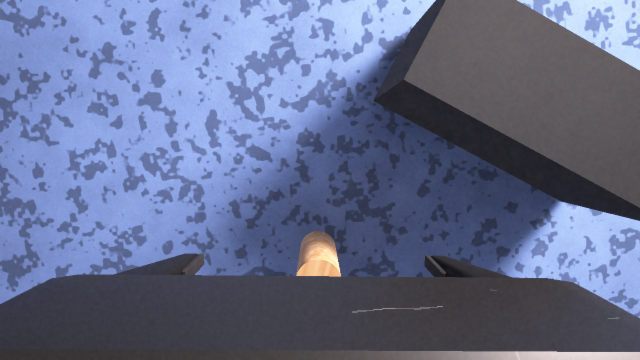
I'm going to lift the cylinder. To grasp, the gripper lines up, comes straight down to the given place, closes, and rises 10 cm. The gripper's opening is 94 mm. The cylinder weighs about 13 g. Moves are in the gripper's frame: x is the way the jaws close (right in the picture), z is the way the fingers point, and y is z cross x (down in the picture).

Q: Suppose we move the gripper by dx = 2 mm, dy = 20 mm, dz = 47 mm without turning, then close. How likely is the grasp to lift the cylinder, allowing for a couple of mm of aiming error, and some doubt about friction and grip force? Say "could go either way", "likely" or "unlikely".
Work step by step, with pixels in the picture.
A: Open fingertips: (235, 264) and (401, 266)
Their height above the table: 28 mm
Way in: clear.
The fingers overlap it by 26 mm from their tips.
Width at the pads: 22 mm
Once gripped, the pads press on it head-on.
Weight: about 13 g
Center of mass: (318, 262), 1 mm horizontally from the middle of where it's gripped
The pads can hold that.
Answer: likely
